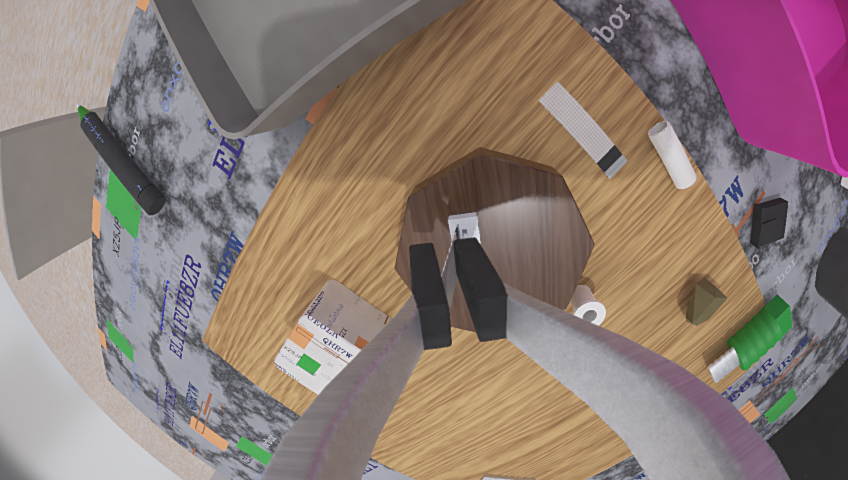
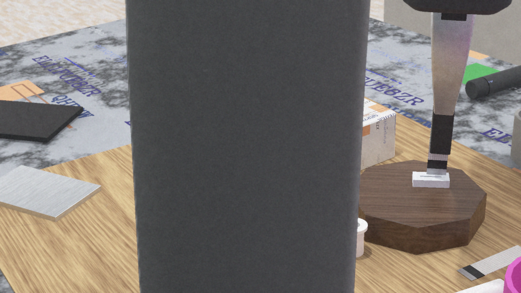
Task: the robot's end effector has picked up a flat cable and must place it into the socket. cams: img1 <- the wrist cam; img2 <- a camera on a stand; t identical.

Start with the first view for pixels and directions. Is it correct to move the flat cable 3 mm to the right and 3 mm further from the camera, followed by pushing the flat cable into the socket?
No. Swing the flat cable's tail end 3° to the right, pivoting on its tip. Then make that move, and guide it straight in.
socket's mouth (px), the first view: (466, 245)
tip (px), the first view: (460, 238)
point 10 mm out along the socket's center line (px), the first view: (465, 256)
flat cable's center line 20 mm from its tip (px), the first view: (454, 260)
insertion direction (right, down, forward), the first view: [0.14, -0.37, 0.92]
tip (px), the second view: (436, 174)
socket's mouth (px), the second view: (430, 176)
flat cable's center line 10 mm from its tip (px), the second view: (437, 160)
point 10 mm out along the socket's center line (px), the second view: (431, 162)
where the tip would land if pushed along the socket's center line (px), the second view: (436, 174)
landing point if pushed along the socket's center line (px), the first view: (460, 238)
